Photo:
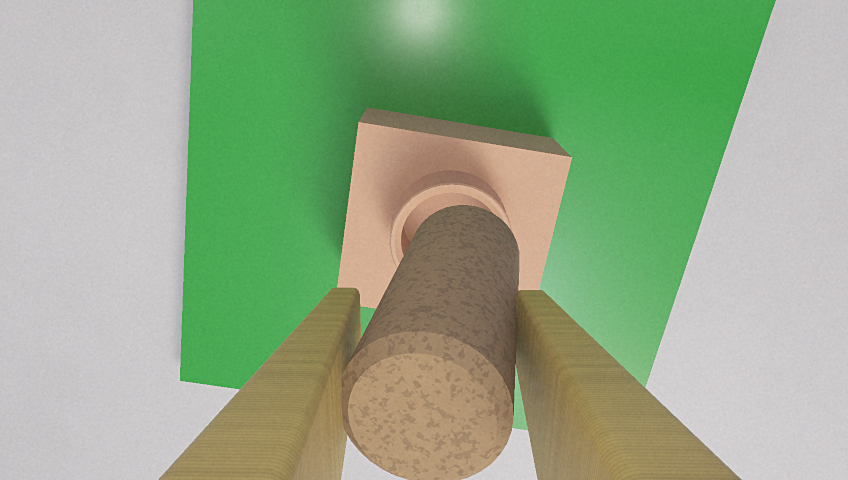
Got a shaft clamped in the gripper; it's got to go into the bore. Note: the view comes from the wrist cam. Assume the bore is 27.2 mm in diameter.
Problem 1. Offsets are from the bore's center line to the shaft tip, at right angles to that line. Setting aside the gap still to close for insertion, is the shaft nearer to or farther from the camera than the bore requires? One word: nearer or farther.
nearer
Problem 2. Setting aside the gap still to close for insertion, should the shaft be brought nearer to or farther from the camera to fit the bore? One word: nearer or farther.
farther
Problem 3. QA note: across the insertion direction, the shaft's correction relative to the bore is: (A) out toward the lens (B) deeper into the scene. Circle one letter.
B
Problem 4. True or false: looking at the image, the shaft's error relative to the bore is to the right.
True
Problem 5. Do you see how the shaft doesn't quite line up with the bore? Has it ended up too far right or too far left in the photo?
It's ended up too far right.
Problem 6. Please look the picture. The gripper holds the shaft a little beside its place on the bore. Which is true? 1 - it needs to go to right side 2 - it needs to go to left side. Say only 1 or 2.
2
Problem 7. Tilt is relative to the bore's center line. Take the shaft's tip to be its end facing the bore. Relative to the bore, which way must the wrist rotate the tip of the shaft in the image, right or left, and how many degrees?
Left, 9 degrees
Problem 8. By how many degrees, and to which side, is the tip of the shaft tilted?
9° to the right
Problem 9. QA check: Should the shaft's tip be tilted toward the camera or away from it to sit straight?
The tip should be tilted 2° toward the camera.
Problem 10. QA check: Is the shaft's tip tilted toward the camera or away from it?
The tip is tilted 2° away from the camera.
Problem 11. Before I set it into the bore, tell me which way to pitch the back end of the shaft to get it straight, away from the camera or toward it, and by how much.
Away from the camera by 2°
